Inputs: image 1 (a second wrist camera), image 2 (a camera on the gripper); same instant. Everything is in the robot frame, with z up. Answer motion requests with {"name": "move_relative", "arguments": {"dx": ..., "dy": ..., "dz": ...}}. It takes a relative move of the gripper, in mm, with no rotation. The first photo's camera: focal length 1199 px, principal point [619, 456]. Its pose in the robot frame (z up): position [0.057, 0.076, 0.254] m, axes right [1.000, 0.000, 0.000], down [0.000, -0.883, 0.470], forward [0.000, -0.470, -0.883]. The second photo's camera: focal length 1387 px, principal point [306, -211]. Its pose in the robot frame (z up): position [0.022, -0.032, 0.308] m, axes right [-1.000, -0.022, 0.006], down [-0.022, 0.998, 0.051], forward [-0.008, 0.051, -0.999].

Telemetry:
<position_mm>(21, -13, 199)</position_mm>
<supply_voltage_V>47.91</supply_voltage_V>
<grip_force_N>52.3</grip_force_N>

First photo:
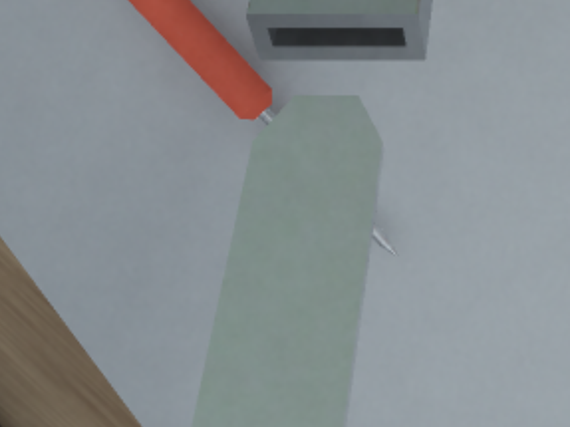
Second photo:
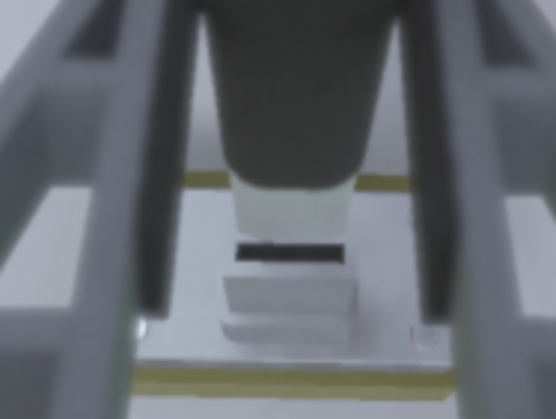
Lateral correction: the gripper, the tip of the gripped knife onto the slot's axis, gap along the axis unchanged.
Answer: {"name": "move_relative", "arguments": {"dx": 0, "dy": 0, "dz": 0}}
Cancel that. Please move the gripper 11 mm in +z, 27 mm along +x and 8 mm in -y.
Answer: {"name": "move_relative", "arguments": {"dx": 27, "dy": -8, "dz": 11}}
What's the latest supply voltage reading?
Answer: 47.91 V
